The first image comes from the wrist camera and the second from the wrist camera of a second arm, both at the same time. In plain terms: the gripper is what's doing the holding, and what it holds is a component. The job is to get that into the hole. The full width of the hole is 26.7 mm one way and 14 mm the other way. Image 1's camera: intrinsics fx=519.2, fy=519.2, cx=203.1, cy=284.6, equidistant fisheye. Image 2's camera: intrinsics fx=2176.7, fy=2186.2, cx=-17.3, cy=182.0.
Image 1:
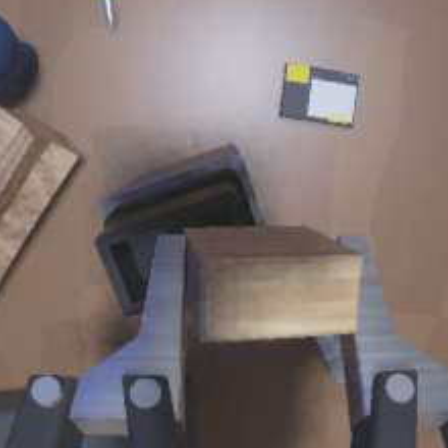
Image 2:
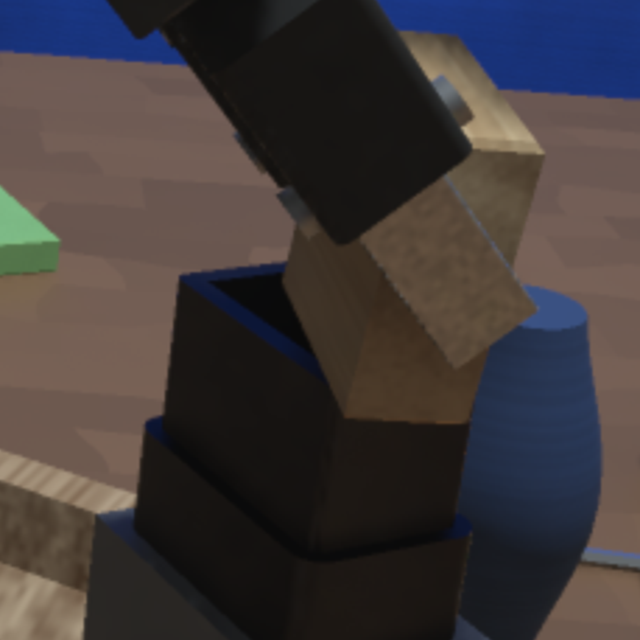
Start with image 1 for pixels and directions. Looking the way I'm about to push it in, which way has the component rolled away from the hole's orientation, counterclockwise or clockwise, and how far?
Clockwise, 19°.
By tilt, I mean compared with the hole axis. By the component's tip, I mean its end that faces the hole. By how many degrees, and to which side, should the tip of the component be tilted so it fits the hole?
8° to the right
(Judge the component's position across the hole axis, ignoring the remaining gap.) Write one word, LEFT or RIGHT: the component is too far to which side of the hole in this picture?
RIGHT
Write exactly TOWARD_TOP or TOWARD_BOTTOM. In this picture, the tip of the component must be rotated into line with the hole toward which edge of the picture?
TOWARD_TOP
